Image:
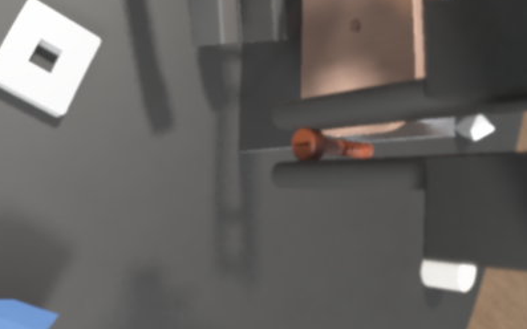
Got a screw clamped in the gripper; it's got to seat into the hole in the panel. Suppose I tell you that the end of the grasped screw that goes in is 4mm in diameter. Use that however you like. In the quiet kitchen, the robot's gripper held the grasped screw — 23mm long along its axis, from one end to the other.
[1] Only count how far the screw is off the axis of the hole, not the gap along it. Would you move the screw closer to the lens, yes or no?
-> No
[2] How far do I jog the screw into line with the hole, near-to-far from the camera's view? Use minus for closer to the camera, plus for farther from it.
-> +25 mm
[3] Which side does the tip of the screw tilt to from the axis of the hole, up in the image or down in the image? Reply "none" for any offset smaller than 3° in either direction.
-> none
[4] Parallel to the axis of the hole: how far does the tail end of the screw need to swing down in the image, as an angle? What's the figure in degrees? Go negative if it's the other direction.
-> 0
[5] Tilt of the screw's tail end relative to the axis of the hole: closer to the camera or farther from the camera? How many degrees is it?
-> closer, 1°
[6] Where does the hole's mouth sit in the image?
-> [354, 26]
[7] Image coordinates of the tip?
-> [367, 150]
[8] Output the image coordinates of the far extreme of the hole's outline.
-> [349, 25]
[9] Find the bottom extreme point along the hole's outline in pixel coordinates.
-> [352, 33]
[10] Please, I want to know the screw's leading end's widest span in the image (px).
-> 16 px
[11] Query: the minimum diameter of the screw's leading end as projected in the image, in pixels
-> 12 px
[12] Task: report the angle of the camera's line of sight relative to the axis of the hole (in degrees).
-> 46°
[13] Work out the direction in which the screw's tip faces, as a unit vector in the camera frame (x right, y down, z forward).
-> [0.73, 0.02, 0.68]
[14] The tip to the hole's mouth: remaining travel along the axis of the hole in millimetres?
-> 10 mm
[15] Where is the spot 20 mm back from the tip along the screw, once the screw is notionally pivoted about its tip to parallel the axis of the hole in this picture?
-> [308, 144]
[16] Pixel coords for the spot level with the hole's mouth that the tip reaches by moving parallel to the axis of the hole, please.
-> [390, 152]
